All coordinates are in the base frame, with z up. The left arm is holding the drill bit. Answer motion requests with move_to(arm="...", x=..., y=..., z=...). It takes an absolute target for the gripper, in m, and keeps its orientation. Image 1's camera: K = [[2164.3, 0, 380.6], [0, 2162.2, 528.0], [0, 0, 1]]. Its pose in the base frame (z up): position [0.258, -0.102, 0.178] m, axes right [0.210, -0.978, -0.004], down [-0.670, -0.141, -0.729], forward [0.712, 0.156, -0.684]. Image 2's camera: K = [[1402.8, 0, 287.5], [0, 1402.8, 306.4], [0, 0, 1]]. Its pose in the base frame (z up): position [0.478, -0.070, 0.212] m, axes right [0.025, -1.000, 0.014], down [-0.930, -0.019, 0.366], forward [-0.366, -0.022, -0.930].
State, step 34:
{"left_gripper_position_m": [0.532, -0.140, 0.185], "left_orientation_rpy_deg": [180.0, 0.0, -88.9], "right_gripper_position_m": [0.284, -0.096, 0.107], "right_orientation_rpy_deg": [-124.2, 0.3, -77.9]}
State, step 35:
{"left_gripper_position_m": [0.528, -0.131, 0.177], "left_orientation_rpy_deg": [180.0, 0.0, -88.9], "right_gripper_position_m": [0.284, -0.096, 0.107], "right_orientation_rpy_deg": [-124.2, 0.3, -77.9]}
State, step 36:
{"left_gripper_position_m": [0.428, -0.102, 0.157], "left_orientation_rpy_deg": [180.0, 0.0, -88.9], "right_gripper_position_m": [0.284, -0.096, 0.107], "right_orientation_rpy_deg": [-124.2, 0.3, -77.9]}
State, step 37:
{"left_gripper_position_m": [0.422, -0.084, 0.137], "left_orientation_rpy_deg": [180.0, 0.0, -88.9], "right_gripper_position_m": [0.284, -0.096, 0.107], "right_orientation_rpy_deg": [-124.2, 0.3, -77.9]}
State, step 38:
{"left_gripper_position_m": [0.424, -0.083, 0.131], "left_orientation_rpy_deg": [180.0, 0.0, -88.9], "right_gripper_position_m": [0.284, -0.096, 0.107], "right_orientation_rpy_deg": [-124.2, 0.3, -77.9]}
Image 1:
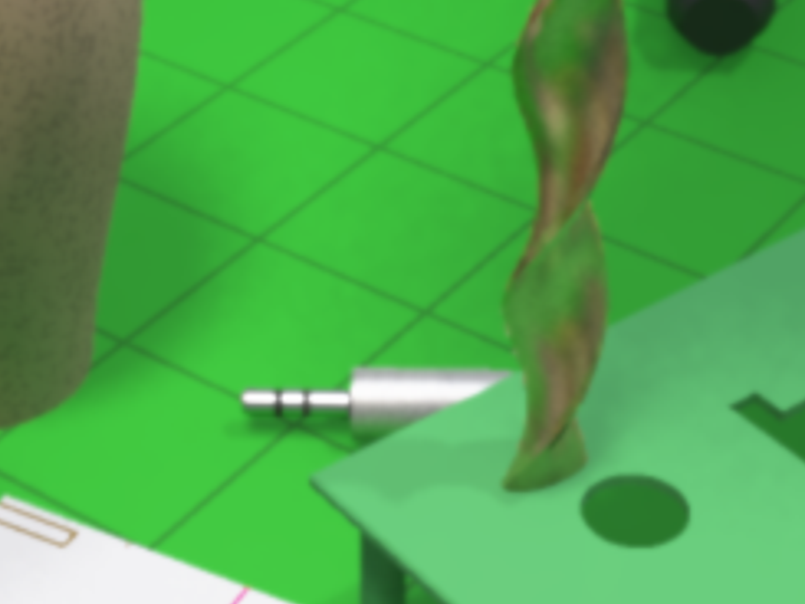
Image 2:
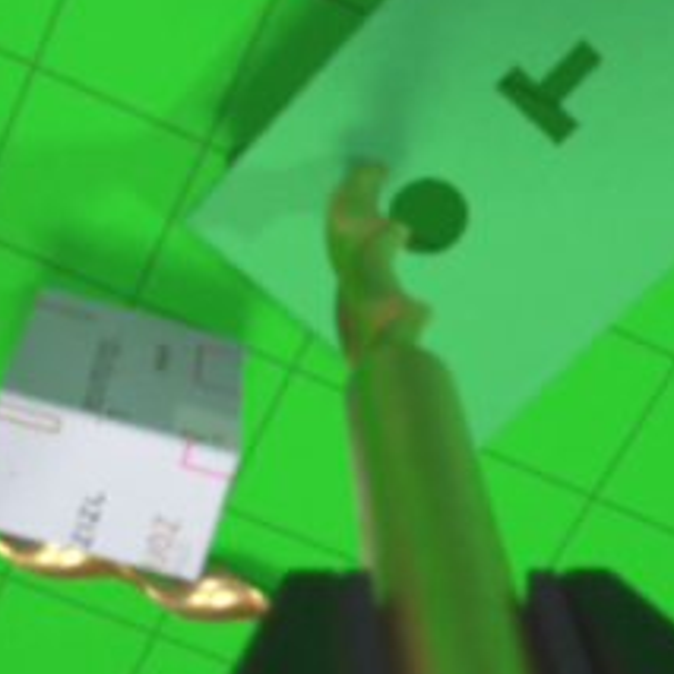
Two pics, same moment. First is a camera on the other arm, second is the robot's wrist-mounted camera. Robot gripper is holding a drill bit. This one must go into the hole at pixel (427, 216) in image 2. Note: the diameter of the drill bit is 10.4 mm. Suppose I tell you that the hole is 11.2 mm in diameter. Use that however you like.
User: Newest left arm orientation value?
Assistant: [180.0, 0.0, -88.9]

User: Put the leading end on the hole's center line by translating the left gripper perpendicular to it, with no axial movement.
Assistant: move_to(arm="left", x=0.420, y=-0.093, z=0.131)

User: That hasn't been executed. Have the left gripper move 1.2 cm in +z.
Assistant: move_to(arm="left", x=0.424, y=-0.083, z=0.143)
